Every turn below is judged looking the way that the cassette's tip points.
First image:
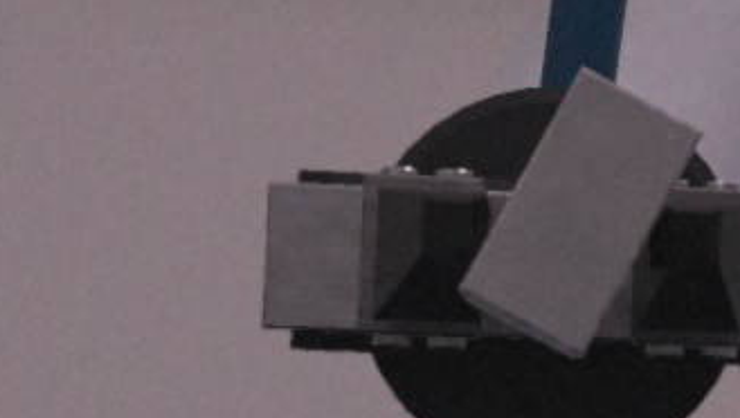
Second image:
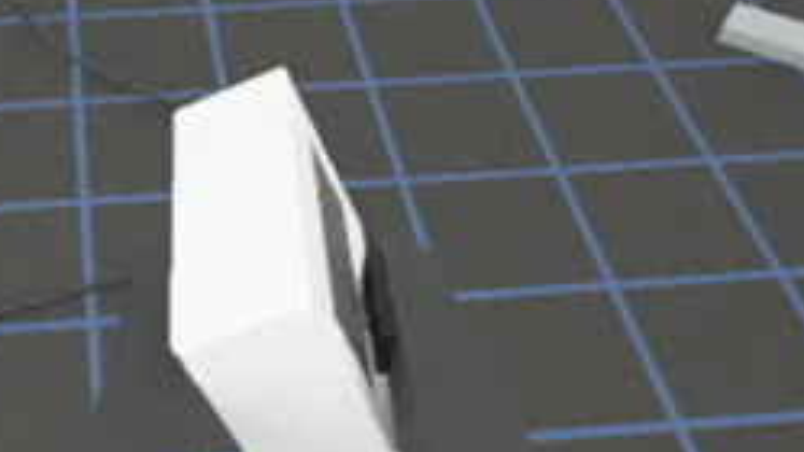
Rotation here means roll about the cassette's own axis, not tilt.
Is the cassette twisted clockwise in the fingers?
No
